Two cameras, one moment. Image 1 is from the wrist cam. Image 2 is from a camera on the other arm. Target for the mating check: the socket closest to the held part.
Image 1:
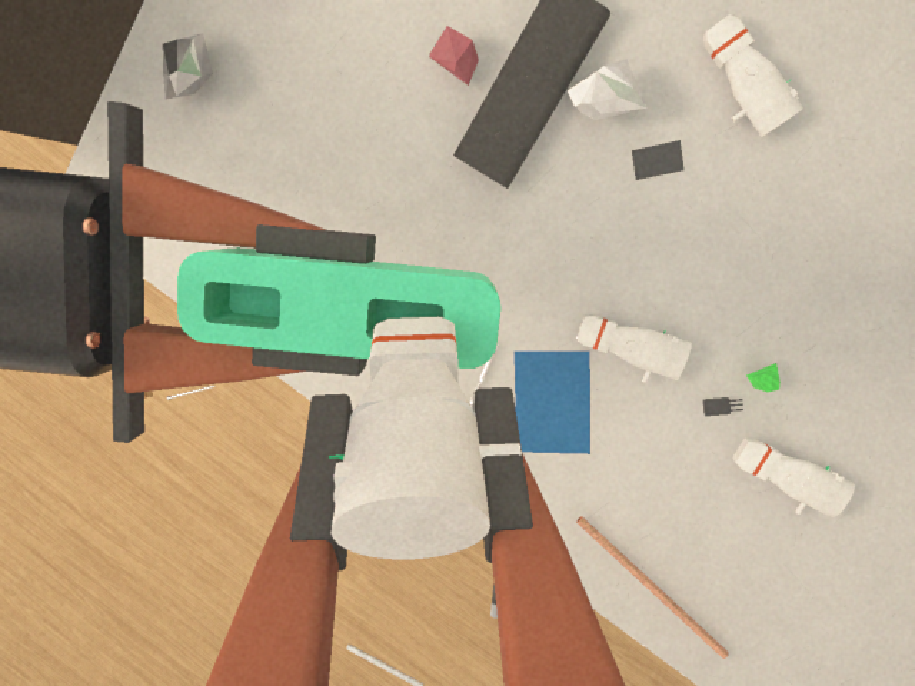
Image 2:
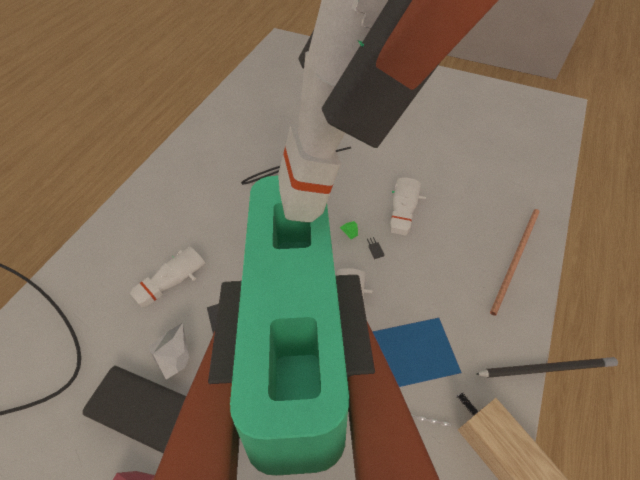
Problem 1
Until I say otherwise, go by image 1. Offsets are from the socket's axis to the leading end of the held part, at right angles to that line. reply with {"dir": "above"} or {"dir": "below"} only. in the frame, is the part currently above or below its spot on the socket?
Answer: {"dir": "below"}
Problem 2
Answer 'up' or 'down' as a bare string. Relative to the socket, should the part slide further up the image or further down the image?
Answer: up
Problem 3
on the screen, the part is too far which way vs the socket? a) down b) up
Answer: a
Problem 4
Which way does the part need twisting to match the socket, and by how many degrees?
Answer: Clockwise, 7°
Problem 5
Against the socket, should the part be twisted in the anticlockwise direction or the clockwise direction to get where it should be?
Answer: clockwise
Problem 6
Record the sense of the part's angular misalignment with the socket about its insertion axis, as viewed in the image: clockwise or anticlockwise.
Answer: anticlockwise
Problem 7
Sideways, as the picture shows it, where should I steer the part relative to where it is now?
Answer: Further left
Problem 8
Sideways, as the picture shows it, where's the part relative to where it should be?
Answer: Too far right
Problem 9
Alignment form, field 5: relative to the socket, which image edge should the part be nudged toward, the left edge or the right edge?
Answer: Left edge
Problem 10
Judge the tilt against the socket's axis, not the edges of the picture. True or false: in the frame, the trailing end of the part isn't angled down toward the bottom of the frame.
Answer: False
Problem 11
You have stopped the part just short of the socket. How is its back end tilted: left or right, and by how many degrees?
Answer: Right, 4°
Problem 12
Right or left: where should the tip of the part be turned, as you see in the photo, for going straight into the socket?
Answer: right
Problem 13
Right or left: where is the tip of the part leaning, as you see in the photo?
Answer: left
